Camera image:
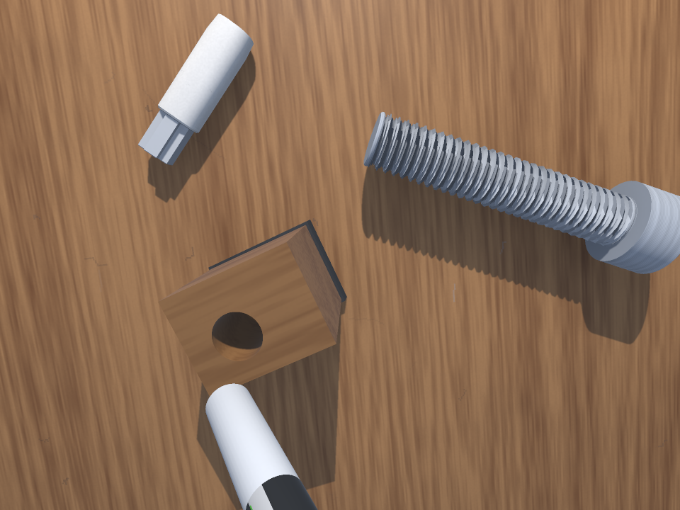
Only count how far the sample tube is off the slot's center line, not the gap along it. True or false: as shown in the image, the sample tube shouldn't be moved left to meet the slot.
True

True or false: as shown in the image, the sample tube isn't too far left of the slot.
False

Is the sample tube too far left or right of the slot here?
left

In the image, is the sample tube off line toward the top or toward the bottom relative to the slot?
Toward the bottom

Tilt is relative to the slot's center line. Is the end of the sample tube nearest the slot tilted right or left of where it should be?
left

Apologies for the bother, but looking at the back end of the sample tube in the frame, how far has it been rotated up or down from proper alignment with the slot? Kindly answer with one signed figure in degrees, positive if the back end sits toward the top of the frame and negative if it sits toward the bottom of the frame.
-6°
